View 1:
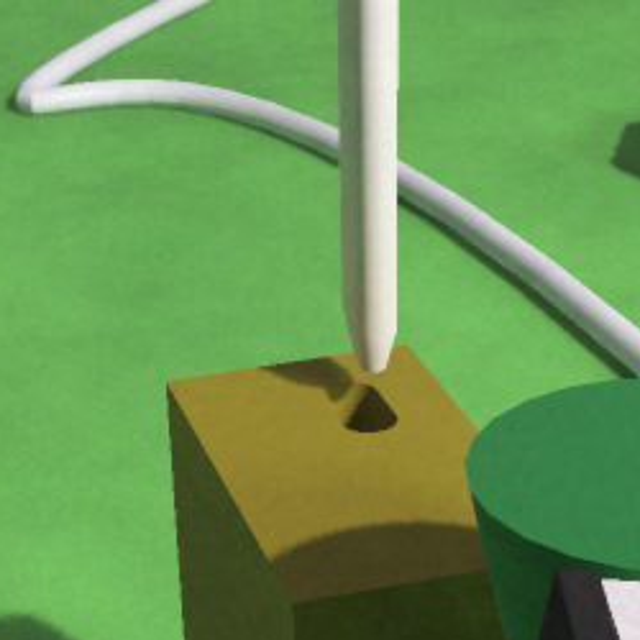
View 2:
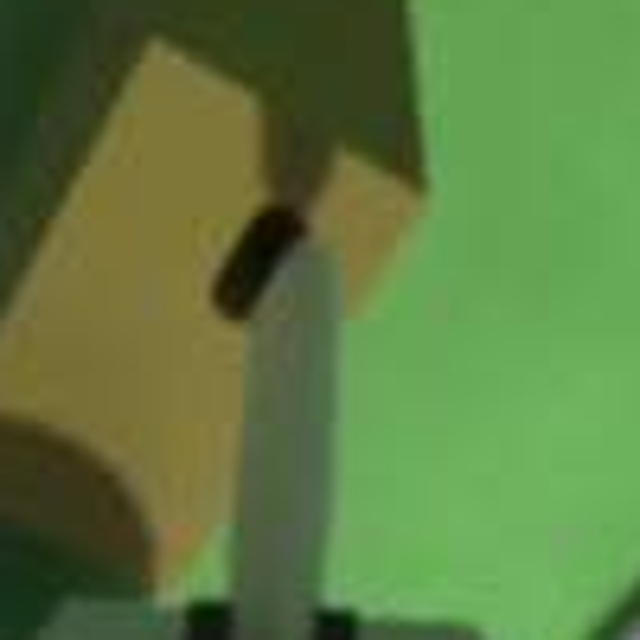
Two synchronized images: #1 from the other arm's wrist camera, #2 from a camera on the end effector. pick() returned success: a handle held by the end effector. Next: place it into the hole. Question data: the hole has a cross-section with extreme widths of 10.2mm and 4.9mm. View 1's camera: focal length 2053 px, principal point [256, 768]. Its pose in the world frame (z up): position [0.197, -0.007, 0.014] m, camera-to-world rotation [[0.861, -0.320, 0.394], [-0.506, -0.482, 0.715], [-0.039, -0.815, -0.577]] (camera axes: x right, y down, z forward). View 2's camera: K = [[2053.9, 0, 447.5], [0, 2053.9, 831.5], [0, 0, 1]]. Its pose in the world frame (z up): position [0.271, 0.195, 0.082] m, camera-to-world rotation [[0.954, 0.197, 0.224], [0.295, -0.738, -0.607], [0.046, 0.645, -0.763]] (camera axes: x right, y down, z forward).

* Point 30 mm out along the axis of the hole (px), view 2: [249, 470]
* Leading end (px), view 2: [298, 266]
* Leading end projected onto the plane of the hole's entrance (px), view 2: [298, 248]

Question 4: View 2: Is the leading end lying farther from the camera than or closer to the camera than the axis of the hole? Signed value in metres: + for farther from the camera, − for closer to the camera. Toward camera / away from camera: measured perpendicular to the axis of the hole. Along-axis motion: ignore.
-0.0016
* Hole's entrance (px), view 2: [260, 265]
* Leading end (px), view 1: [369, 358]

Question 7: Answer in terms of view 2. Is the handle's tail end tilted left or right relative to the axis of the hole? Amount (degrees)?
Left, 1°

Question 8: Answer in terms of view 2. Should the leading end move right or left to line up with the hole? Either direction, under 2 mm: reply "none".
Left
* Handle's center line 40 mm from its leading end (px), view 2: [277, 575]
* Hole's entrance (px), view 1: [359, 406]

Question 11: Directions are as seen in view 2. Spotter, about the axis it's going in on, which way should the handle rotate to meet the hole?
Counterclockwise

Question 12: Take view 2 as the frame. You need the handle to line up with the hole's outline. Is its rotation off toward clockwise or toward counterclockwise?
It's off toward clockwise.
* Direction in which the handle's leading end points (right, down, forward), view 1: [0.04, 0.80, 0.60]
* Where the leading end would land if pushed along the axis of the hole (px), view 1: [369, 391]
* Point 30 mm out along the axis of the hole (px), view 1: [355, 52]
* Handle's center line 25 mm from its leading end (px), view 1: [367, 68]

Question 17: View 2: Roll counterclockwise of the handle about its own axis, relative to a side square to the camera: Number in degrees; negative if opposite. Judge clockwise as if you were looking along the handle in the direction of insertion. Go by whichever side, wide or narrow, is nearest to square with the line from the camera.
-31

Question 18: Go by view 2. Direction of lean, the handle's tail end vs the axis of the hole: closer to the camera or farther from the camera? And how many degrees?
Farther, 1°

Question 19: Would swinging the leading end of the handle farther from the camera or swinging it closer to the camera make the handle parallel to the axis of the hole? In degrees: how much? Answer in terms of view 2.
Farther, 1°

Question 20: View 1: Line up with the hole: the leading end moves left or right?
Left

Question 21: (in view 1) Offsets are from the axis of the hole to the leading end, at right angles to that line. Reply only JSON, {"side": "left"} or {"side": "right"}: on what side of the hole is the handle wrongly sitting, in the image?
{"side": "right"}
